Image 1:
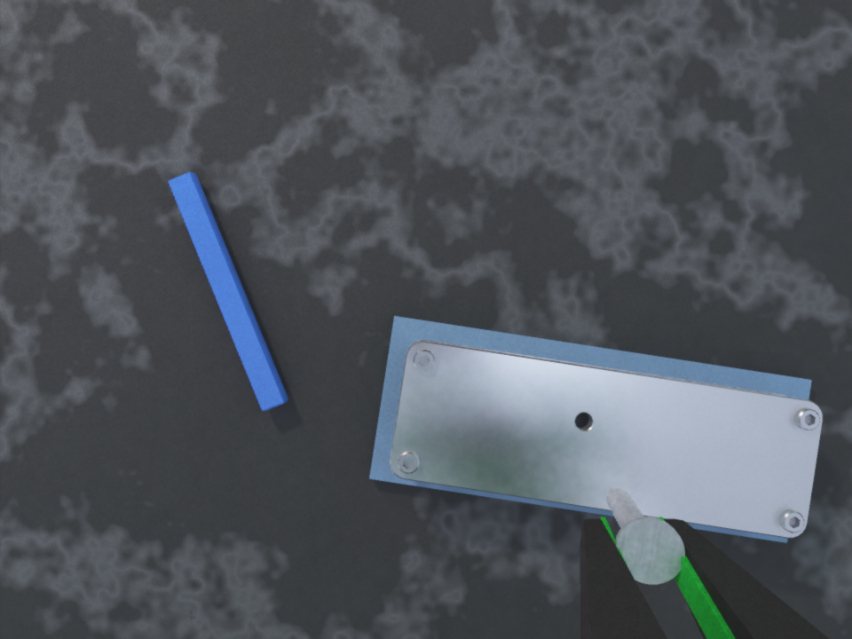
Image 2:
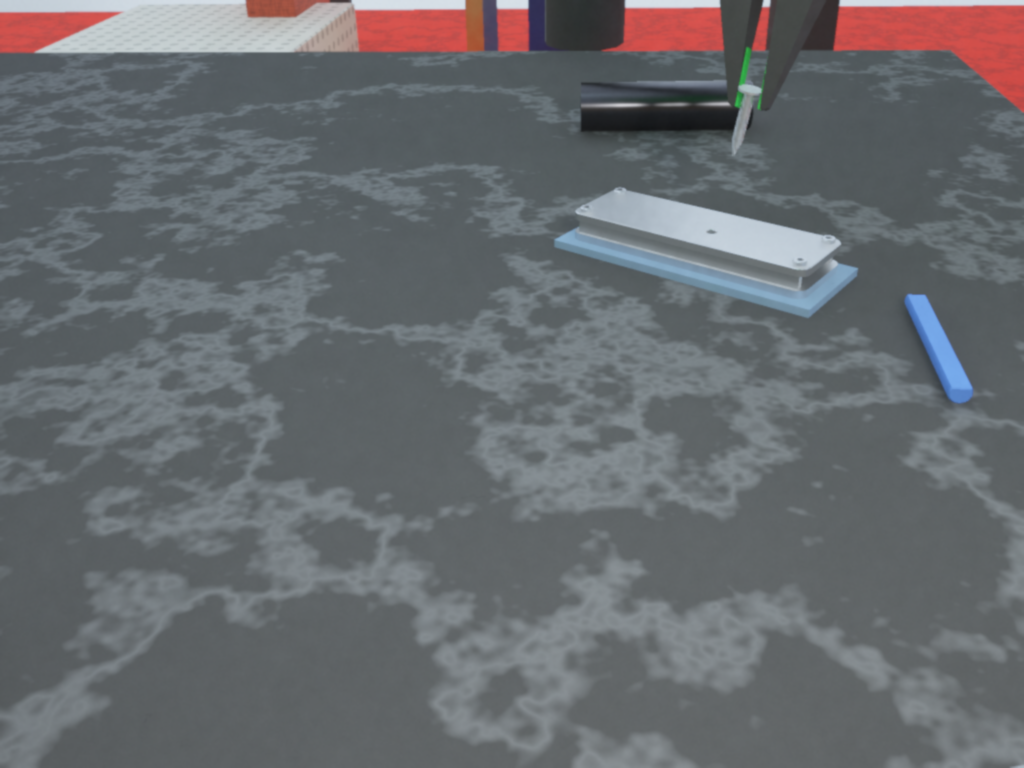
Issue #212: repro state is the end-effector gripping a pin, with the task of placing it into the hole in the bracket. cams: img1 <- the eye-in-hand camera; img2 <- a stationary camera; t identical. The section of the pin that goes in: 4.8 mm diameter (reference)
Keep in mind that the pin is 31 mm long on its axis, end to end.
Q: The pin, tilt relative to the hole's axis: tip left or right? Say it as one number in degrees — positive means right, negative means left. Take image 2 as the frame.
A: -9.0
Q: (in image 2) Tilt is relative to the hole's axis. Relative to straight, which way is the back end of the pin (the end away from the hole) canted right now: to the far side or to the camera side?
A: Camera side
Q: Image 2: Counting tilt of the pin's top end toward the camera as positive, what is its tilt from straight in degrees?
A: 3.1°
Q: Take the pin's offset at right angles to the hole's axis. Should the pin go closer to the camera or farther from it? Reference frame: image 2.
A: Closer
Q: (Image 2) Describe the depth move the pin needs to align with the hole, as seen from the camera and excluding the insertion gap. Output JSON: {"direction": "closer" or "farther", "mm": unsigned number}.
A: {"direction": "closer", "mm": 6}
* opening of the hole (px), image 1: [584, 421]
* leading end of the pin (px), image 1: [611, 488]
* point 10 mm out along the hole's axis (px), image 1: [595, 428]
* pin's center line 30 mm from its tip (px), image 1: [648, 548]
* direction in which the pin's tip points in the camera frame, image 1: [0.17, 0.01, 0.99]
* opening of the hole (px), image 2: [711, 231]
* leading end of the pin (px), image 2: [733, 155]
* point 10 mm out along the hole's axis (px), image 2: [713, 211]
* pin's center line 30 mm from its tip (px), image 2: [750, 91]
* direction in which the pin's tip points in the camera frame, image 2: [-0.12, 0.81, 0.58]
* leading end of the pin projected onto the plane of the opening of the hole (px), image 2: [727, 227]
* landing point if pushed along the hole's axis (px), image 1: [568, 449]
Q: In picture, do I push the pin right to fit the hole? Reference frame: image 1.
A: Yes
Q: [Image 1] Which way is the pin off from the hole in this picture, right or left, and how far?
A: Left, 5 mm
